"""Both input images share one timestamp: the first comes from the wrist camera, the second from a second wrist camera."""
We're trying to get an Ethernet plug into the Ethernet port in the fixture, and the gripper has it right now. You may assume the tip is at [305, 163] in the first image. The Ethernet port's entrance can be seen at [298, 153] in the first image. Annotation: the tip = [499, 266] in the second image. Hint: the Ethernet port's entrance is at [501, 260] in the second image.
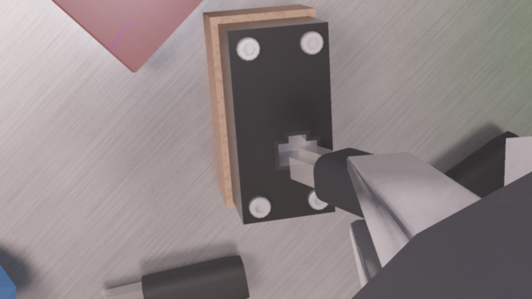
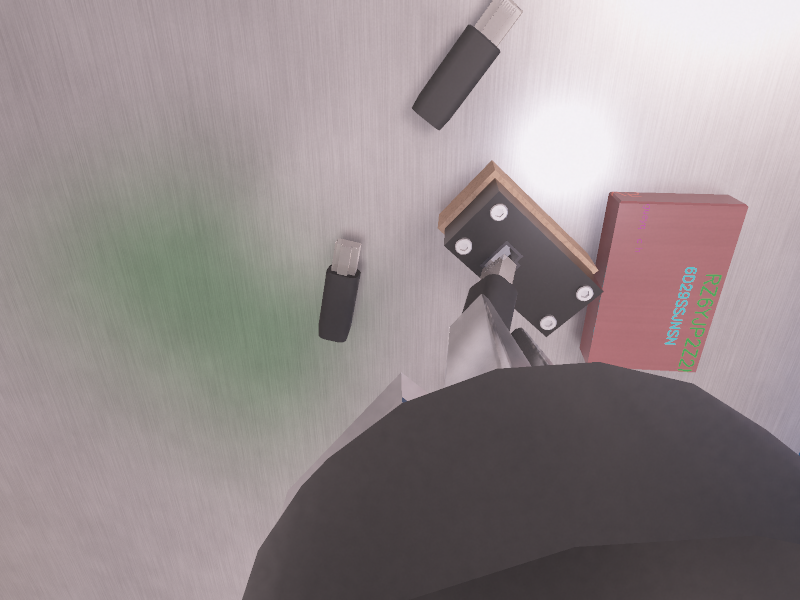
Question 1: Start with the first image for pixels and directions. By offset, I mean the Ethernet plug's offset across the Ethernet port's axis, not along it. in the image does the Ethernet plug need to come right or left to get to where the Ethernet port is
left
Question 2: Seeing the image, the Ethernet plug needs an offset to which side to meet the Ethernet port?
The left
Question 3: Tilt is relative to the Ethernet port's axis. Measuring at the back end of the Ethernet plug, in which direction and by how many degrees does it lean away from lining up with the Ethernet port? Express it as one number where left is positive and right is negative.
-20°
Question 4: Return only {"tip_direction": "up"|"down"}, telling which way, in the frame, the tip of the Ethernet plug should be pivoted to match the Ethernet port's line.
{"tip_direction": "up"}
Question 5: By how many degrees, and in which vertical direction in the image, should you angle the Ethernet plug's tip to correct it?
3° up
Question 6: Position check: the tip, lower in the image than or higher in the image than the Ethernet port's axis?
Lower
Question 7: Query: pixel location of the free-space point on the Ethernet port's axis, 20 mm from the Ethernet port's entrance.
[315, 173]
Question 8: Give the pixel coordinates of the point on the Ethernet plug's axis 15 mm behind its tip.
[336, 174]
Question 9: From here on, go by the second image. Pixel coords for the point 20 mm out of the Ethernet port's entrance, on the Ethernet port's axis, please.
[505, 281]
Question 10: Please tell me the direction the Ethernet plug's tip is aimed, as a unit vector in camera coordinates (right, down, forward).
[0.30, -0.66, 0.69]
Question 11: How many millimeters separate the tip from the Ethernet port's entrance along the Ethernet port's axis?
6.8 mm
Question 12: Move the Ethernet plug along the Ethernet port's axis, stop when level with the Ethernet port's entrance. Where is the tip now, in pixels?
[498, 259]
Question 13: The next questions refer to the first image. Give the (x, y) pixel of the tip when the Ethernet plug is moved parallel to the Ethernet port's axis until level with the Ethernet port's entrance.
[300, 157]
